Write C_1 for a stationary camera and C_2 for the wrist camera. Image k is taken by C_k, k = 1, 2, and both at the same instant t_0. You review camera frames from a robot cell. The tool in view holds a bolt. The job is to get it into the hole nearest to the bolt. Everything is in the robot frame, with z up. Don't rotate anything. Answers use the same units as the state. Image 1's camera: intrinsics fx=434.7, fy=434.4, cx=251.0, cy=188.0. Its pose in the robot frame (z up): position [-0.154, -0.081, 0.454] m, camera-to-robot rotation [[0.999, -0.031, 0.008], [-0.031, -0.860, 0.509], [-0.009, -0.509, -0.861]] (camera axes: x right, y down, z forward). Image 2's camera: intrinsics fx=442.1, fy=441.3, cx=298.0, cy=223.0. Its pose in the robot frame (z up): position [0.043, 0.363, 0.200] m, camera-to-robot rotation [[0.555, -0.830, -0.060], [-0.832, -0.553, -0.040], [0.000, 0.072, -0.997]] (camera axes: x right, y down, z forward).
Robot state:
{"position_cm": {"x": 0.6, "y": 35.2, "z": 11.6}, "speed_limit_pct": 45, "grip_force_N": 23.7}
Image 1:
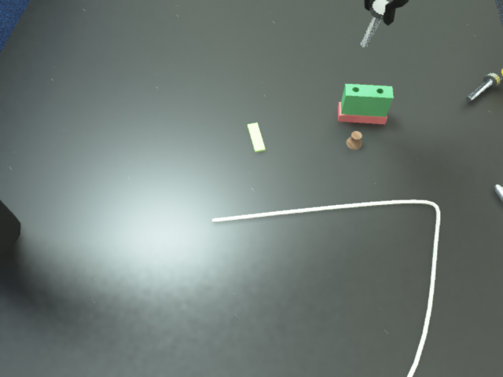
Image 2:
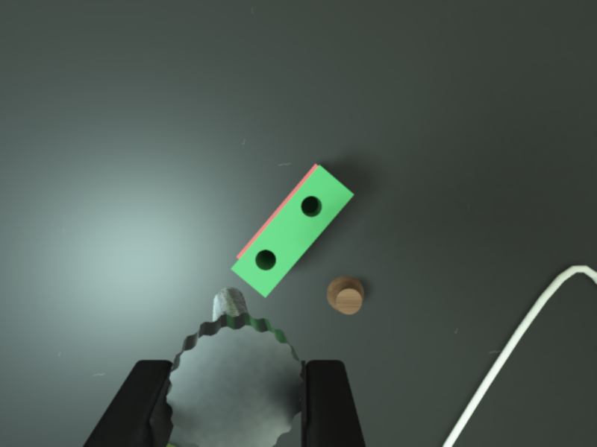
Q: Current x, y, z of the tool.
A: {"x": 0.6, "y": 35.2, "z": 11.6}
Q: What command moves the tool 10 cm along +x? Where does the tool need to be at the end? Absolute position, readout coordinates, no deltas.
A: {"x": 10.6, "y": 35.2, "z": 11.6}
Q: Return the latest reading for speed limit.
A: 45%
